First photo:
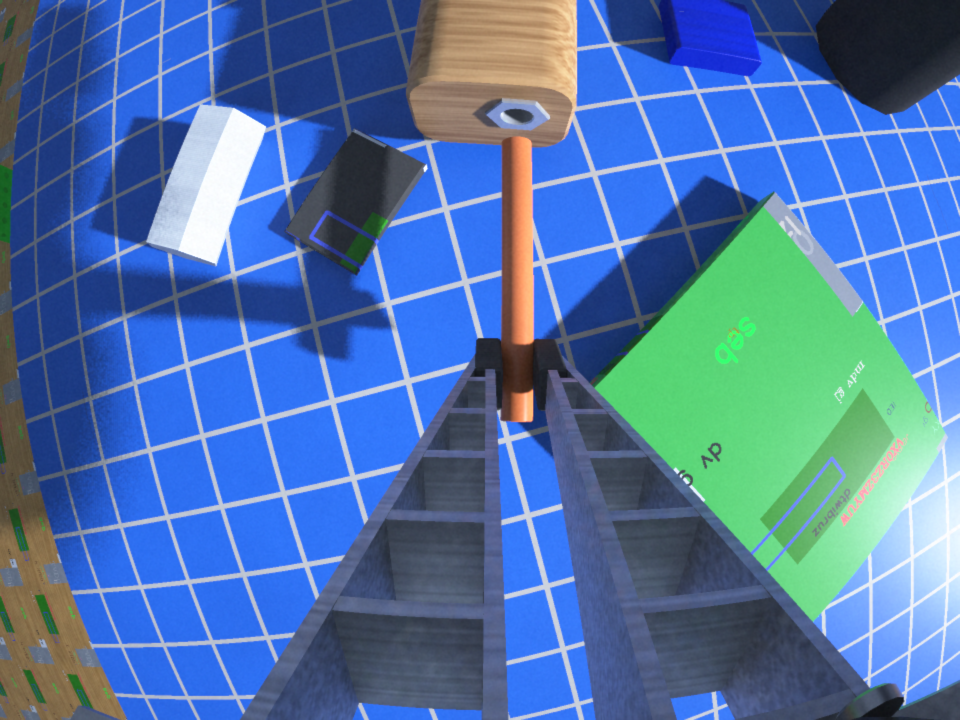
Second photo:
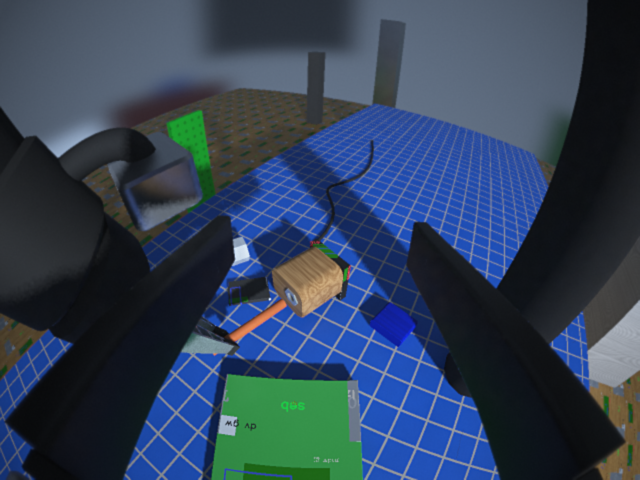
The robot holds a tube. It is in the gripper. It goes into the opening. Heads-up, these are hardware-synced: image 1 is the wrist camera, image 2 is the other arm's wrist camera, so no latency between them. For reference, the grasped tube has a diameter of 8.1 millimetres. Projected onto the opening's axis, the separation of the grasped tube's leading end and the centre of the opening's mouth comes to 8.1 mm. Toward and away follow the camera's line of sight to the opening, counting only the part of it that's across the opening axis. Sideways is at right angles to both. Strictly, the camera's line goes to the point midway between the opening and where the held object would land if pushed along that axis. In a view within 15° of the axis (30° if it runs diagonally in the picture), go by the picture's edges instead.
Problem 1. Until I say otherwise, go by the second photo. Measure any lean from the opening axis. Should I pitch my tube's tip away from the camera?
No.
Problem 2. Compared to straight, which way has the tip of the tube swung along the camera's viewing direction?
Away from the camera
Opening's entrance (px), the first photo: x=517, y=117
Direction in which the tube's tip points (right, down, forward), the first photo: [0.01, -1.00, 0.06]
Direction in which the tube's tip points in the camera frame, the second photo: [0.71, -0.44, 0.55]
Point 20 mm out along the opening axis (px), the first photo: x=513, y=181
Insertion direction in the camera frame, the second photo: [0.75, -0.41, 0.51]
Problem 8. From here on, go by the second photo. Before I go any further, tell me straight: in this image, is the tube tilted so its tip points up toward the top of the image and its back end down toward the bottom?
Yes
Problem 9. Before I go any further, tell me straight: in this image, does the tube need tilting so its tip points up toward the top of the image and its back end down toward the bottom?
No
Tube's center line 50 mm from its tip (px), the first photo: x=517, y=323
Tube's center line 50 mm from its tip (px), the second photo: x=236, y=334
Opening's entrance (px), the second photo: x=290, y=297
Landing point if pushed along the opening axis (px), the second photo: x=290, y=298
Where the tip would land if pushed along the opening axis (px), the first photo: x=517, y=118
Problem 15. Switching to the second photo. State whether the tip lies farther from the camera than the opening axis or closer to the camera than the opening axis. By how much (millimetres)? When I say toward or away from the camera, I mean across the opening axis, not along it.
Farther, 0.4 mm
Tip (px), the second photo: x=283, y=302
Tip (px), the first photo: x=516, y=143
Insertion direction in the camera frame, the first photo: [0.07, -1.00, 0.04]
